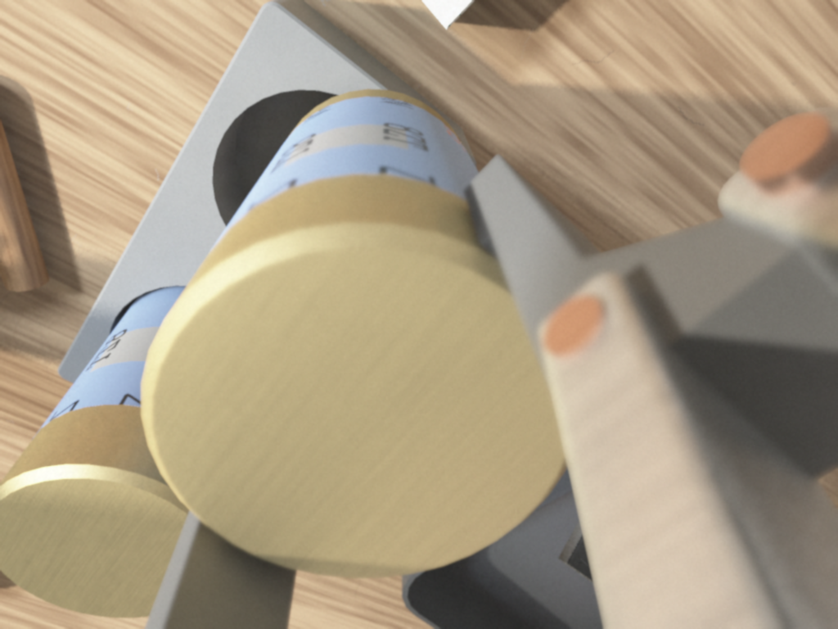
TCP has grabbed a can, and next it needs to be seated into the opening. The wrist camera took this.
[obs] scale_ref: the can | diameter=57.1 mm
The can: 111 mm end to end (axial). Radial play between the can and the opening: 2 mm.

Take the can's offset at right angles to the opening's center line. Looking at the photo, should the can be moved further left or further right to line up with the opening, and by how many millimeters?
Further left, 17.9 mm

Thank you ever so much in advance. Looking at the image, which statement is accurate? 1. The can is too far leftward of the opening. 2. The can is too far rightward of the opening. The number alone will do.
2

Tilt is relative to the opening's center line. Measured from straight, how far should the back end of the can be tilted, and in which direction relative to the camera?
3°, away from the camera

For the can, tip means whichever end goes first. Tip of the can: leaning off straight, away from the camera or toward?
Away

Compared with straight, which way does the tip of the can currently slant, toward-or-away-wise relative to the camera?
Away from the camera

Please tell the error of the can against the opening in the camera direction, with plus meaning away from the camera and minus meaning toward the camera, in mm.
-8.1 mm
